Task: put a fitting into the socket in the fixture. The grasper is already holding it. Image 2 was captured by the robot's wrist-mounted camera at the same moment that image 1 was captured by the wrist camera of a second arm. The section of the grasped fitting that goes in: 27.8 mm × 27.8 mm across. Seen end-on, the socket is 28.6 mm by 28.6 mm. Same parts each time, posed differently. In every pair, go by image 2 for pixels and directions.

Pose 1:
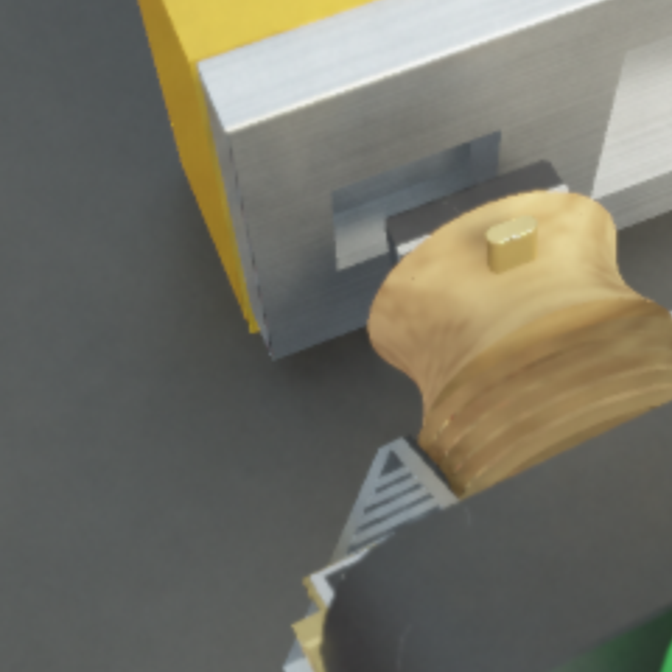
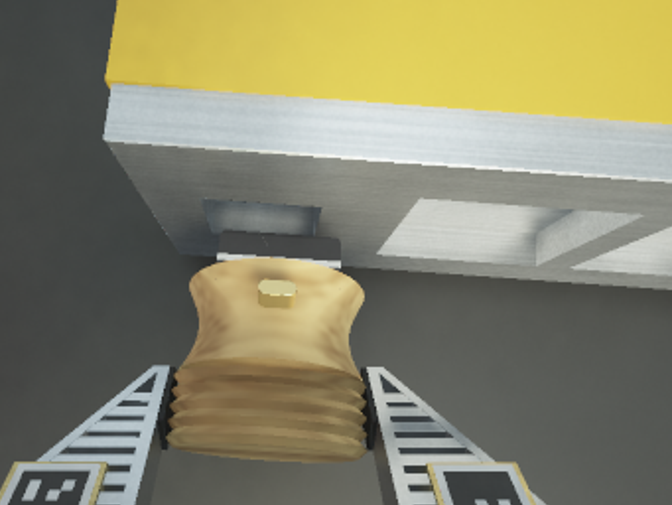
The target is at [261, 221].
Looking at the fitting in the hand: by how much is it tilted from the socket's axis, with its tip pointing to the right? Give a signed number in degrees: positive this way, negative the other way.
0
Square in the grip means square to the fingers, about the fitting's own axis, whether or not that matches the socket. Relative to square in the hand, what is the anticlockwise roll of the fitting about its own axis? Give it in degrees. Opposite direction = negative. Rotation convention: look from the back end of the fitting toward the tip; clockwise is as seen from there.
-1
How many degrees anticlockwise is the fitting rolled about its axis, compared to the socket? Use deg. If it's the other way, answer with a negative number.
0
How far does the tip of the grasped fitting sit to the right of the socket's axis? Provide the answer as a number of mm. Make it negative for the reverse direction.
5
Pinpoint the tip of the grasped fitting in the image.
[279, 259]

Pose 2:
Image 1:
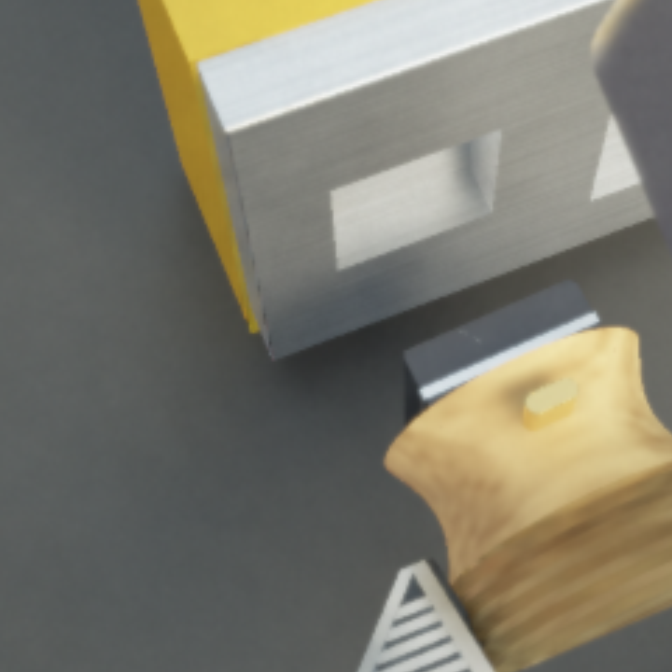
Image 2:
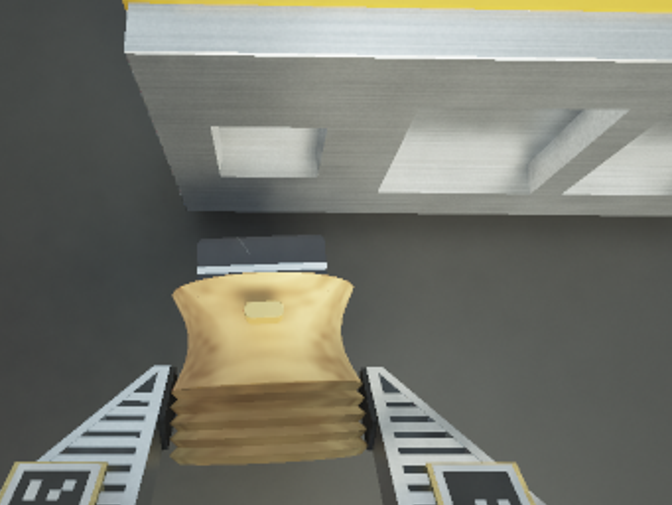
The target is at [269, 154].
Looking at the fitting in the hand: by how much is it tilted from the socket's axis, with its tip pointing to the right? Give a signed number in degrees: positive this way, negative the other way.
-3
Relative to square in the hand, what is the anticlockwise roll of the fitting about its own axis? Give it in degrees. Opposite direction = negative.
0
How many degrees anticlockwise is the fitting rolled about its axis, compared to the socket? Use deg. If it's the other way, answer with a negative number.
0
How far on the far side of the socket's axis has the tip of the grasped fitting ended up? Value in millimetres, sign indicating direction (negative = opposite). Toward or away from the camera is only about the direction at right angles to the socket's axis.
-7
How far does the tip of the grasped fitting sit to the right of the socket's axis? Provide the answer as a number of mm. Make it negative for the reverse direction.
-2
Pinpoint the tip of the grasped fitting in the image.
[261, 254]

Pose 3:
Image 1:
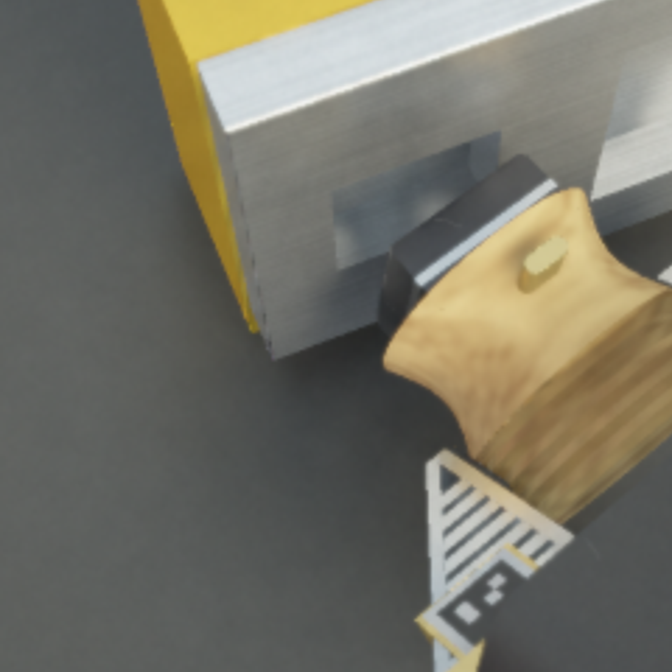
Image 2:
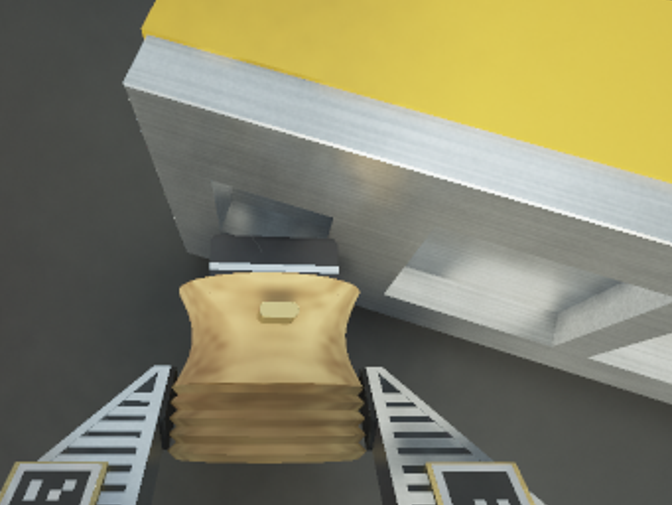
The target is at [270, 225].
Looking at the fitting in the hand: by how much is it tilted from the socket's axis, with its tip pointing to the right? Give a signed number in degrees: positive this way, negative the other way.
-18
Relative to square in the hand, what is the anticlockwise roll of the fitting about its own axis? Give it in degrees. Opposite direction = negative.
-5
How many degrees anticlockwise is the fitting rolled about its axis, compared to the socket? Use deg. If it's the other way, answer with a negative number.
-5
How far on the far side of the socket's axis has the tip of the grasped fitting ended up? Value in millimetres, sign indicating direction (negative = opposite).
0
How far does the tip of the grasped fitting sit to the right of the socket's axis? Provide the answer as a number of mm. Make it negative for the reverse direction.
2
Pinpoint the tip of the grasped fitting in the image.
[269, 253]

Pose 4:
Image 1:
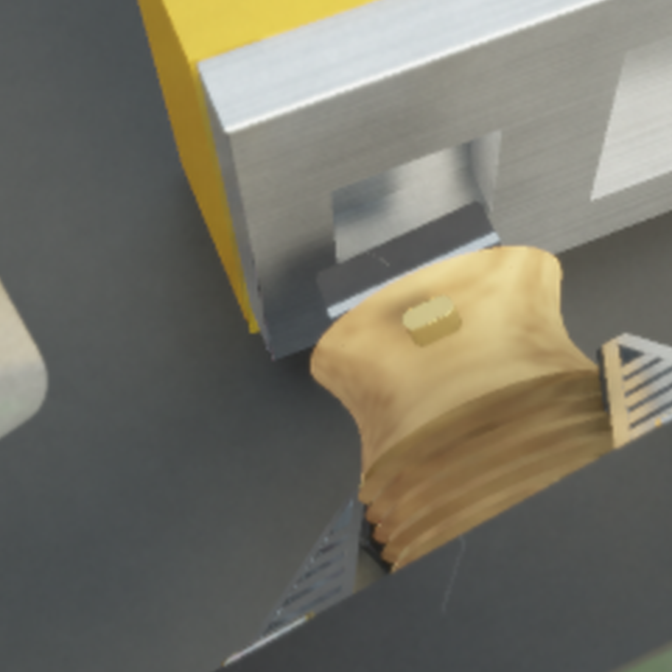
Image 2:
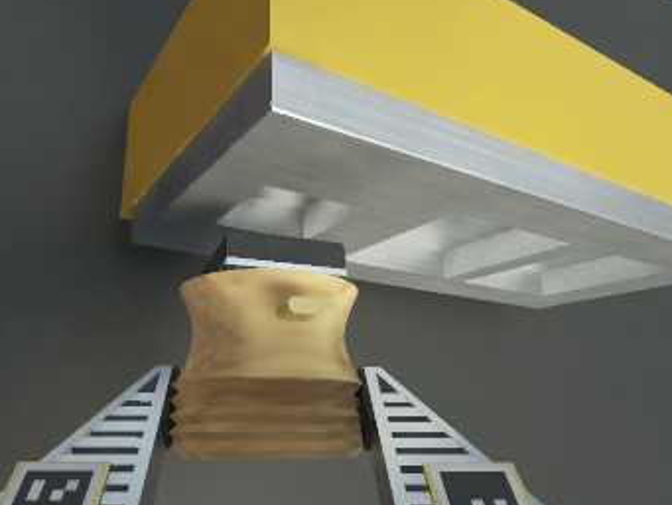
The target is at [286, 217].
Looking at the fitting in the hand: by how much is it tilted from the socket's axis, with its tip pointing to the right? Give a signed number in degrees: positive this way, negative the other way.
0
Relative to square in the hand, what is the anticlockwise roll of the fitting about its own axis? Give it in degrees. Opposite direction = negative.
-18
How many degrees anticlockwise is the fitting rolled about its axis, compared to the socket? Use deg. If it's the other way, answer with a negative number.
12
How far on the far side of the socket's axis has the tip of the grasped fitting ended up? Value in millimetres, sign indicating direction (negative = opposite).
-2
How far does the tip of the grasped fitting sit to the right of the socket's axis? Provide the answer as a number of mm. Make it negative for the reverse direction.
-4
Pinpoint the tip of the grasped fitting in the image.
[269, 254]

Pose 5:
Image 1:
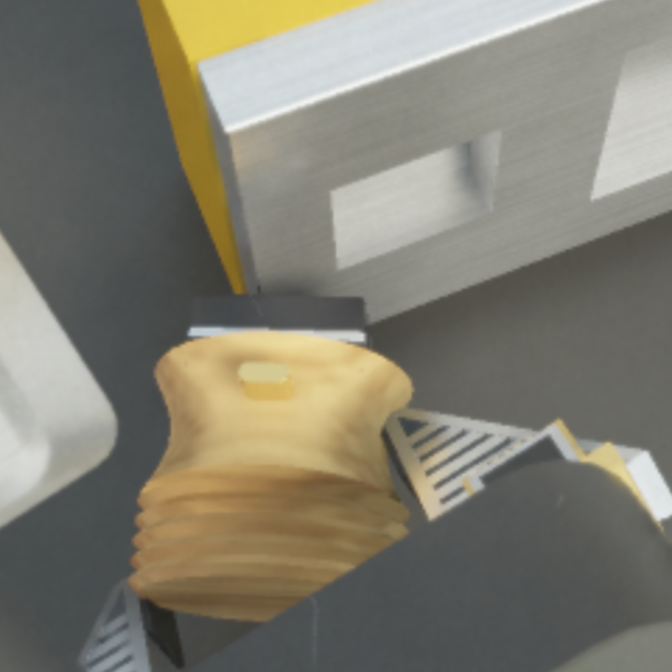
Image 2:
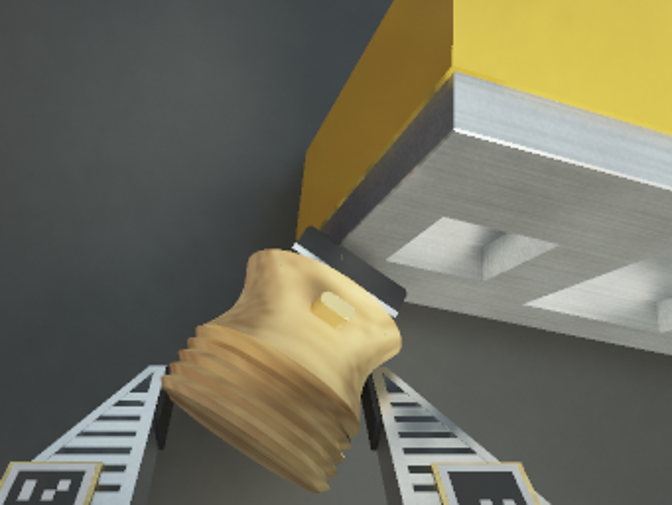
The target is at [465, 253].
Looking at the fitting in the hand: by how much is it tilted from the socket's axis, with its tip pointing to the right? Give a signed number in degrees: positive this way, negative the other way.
22
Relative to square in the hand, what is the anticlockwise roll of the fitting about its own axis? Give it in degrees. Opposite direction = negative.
-15
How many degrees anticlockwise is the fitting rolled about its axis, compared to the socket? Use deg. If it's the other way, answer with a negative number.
1
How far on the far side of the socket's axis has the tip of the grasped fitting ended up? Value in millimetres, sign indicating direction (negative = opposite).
3
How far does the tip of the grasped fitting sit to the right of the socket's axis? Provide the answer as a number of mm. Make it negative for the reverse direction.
-30
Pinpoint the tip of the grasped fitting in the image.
[339, 276]
